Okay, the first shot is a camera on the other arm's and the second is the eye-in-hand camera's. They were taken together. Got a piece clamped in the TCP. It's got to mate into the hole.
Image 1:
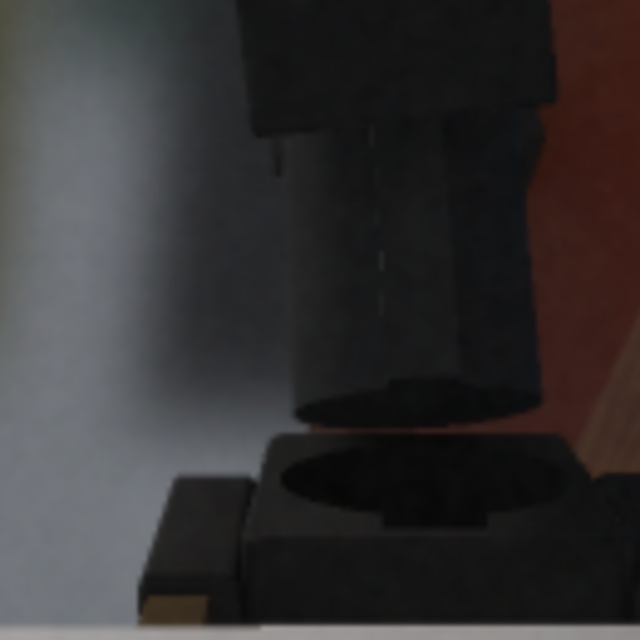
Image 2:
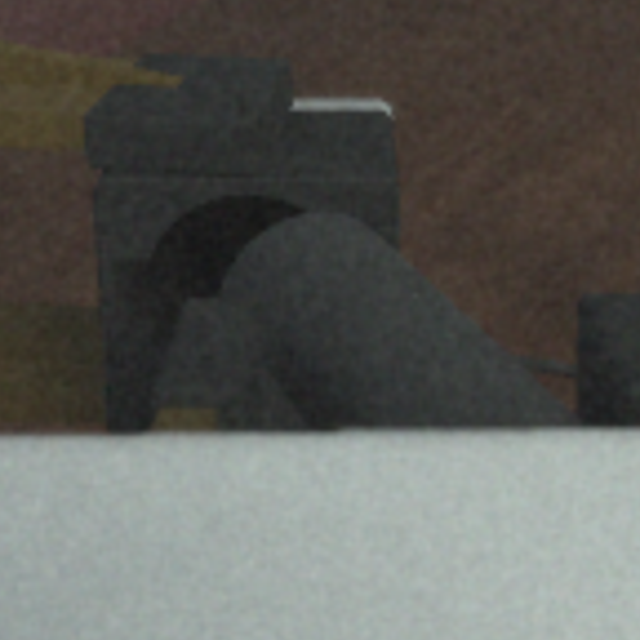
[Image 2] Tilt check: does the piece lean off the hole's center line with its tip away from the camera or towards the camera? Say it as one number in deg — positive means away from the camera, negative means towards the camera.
6
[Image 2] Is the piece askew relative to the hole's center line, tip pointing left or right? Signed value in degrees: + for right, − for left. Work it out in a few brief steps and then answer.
Tip at (310, 304)
20 mm back along its center line: (386, 395)
If it were straight, that would be at (303, 414)
The difference has a component of 81.0 px right
At about 11.45 px/mm, that's 81.0 / 11.45 = 7.1 mm
Its back end leans asin(7.1 / 20) = 21° that way, so its tip points left
Final answer: -21
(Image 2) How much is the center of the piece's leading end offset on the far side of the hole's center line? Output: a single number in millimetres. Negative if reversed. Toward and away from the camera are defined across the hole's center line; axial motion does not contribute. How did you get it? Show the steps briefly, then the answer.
Image 2: tip at (310, 304), hole at (249, 290)
Image 1: tip at (418, 409), hole at (425, 476)
Let g be the gap along the axis, d the offset away from image 2's camera, and s the offset to the right in image 2
s ≈ 6.4 mm
In image 2 it looks 0.5 mm out along the axis: 0.46 g + 0.88 d - 0.05 s = 0.5
In image 1 it looks 5.2 mm out along the axis: 0.97 g - 0.02 d + 0.24 s = 5.2
Solving: g = 3.8 mm, d = -1.0 mm
Final answer: -1.0
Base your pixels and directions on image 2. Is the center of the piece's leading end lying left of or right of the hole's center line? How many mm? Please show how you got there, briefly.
Tip at (310, 304), hole at (249, 290)
Gap along the axis ≈ 3.7 mm
Pushed straight in, it lands at (311, 287)
Its miss has a component of 61.6 px right
Scale that way ≈ 9.57 px/mm
Offset = 61.6 / 9.57 = 6.4 mm
Final answer: 6.4 mm right
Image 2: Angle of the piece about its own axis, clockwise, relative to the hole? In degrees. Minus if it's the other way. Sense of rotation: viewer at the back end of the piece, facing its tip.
0
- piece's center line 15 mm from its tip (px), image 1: (406, 228)
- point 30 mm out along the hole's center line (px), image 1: (426, 70)
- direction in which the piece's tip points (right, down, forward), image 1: [0.05, 0.96, -0.29]
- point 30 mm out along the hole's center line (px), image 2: (220, 460)
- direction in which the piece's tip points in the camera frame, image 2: [-0.38, -0.23, 0.90]
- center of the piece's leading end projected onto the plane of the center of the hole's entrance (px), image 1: (418, 456)
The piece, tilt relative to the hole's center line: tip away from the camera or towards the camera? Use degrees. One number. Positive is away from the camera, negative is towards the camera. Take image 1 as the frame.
-21
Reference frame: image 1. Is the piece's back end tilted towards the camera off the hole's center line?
no
